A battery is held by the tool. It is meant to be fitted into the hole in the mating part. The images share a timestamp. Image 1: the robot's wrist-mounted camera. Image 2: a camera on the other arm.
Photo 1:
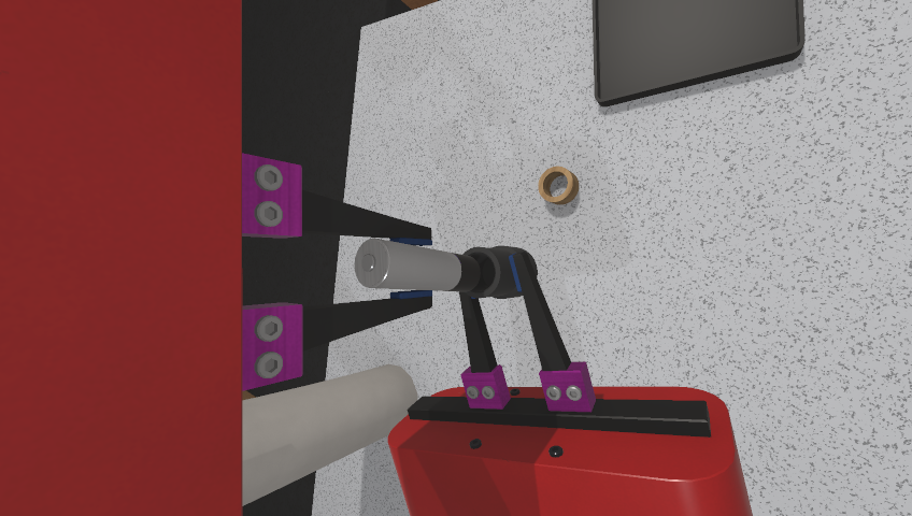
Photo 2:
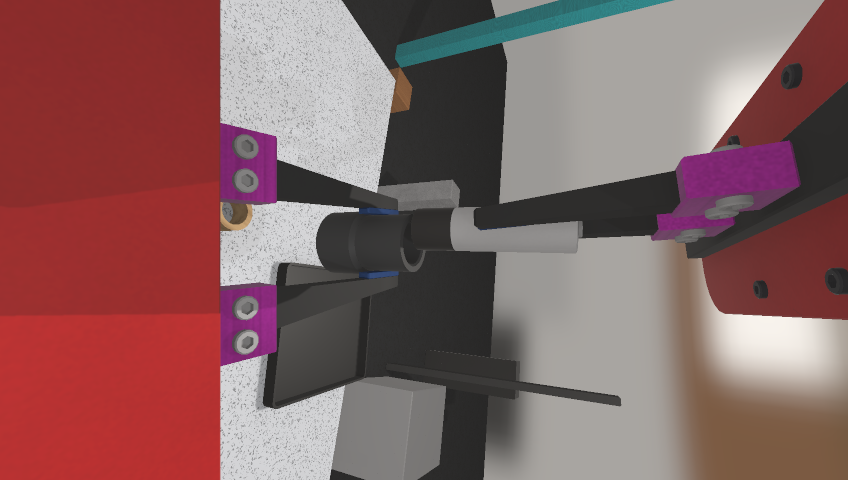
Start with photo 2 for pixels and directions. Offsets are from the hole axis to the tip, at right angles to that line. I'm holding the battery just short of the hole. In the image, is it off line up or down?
up

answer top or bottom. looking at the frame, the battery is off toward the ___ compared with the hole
top

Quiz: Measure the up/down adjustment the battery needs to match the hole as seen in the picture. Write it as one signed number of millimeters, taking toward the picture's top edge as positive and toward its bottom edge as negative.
-4.7 mm

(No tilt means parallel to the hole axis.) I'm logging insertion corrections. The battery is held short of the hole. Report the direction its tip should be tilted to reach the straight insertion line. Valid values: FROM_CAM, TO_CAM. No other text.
FROM_CAM
